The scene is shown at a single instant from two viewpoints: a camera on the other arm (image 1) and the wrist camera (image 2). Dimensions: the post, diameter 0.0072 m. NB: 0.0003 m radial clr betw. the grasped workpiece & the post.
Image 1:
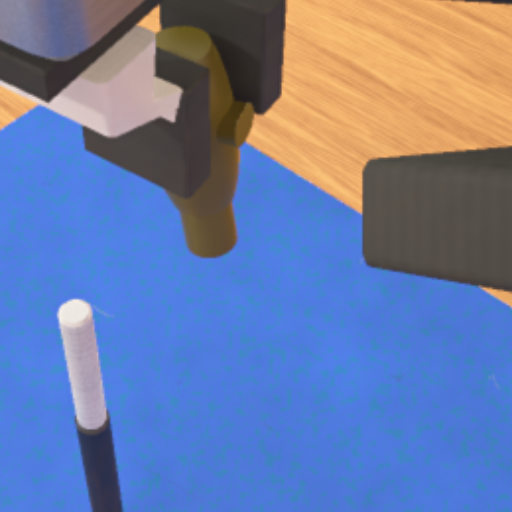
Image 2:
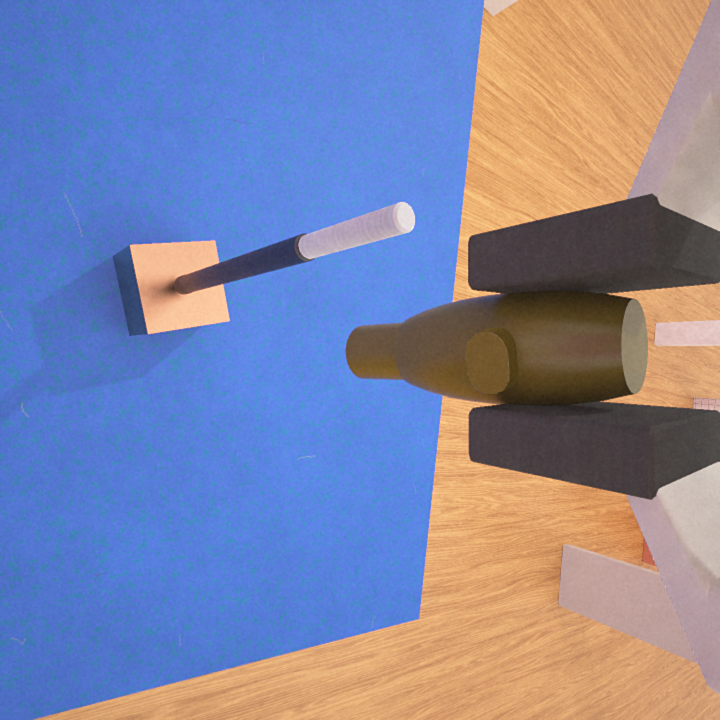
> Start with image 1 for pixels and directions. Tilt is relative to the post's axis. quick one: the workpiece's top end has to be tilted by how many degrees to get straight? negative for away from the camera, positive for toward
+4.6°
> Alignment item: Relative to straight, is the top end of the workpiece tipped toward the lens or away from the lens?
The top end is tipped 4.6° away from the lens.
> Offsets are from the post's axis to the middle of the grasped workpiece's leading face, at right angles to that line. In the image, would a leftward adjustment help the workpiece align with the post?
Yes
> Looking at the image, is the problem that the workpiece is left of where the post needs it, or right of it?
It's right of it.
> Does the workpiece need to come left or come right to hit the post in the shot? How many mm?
Left, 31 mm
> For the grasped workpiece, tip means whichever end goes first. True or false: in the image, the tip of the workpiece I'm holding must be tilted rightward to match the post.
False
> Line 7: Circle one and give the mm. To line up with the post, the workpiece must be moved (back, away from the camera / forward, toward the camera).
Forward, toward the camera, 16 mm
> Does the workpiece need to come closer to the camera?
Yes.
